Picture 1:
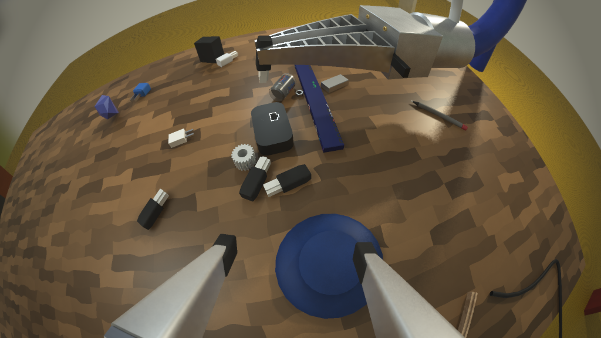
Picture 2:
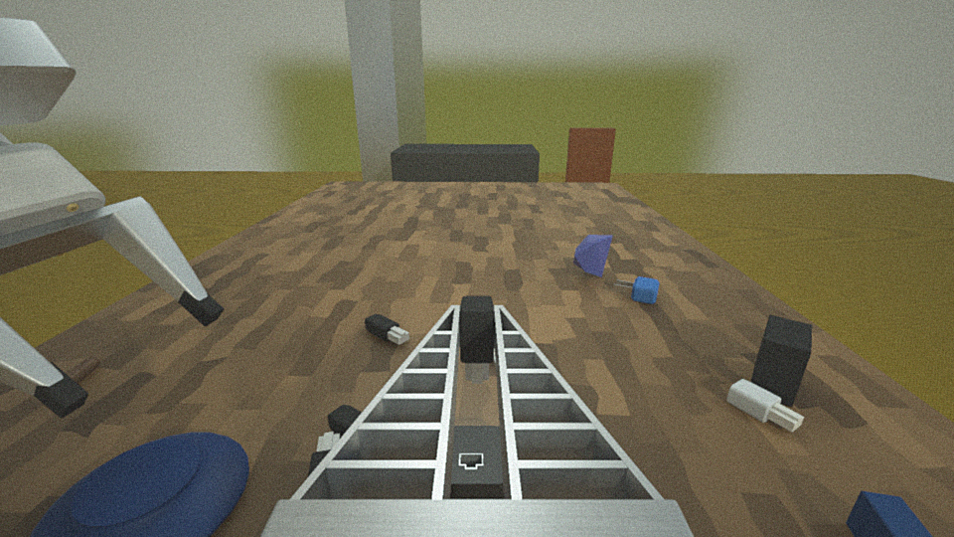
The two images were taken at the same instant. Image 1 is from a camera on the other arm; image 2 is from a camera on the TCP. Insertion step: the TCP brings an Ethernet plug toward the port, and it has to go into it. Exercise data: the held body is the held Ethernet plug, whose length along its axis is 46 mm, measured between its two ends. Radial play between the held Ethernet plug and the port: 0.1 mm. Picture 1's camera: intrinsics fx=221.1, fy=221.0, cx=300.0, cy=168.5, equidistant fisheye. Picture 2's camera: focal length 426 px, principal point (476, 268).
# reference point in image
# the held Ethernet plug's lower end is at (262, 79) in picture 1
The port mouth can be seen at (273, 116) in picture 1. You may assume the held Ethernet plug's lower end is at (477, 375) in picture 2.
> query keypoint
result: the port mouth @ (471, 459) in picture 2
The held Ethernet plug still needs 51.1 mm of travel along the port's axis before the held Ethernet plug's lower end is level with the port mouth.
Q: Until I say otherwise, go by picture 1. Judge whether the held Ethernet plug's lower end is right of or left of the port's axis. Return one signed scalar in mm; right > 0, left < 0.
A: -4.9
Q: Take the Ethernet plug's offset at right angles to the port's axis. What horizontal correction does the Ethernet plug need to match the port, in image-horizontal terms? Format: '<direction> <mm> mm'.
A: right 4.9 mm
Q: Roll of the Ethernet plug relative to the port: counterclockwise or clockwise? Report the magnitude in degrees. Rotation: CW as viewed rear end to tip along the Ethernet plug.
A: 0°
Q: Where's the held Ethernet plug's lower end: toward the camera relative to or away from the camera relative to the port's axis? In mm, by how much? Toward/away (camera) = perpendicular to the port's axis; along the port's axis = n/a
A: 3.0 mm away
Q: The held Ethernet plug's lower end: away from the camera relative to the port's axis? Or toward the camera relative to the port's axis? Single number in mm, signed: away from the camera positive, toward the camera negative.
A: 3.0
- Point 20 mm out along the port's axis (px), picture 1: (271, 103)
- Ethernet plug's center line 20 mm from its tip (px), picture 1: (263, 62)
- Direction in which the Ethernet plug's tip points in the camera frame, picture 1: [-0.15, 0.56, 0.81]
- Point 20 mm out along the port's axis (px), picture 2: (471, 430)
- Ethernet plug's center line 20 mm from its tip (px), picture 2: (477, 346)
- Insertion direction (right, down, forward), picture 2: [0.00, 0.92, 0.38]
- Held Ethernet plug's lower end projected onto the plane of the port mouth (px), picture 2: (477, 452)
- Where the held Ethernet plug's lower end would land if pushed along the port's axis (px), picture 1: (269, 115)
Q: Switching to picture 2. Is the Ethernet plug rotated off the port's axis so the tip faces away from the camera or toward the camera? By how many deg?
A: 11° away
